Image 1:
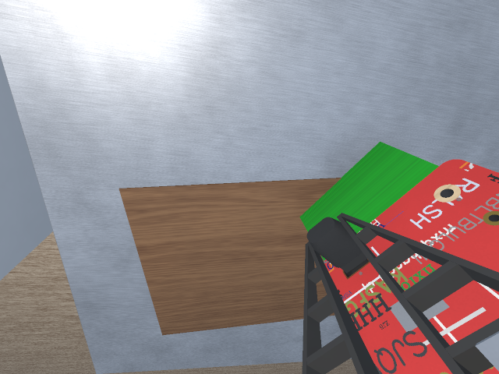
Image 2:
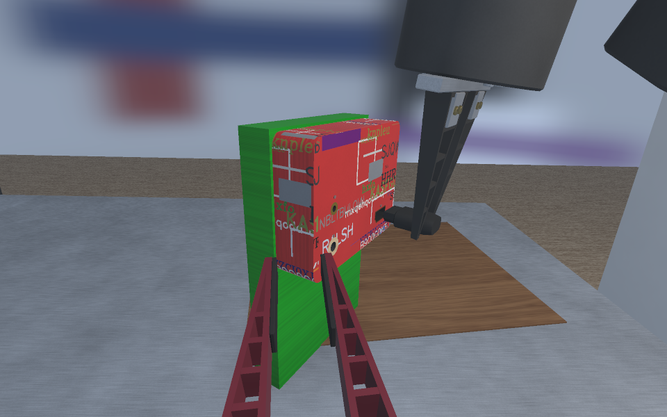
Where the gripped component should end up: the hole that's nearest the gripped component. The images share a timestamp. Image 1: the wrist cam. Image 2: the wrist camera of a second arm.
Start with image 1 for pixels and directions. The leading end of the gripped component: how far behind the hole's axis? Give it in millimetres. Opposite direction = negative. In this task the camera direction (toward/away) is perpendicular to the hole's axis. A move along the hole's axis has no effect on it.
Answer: -4.3
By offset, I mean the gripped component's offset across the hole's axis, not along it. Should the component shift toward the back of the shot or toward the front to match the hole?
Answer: Toward the back
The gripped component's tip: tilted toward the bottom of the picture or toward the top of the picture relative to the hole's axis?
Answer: Down
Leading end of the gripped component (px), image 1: (354, 260)
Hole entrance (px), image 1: (354, 264)
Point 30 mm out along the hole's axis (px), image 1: (324, 242)
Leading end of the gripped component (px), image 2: (388, 213)
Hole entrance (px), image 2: (380, 214)
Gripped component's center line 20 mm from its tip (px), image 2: (415, 220)
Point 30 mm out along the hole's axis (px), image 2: (419, 223)
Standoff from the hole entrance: 7.7 mm
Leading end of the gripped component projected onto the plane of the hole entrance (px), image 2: (378, 211)
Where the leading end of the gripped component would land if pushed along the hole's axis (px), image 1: (361, 265)
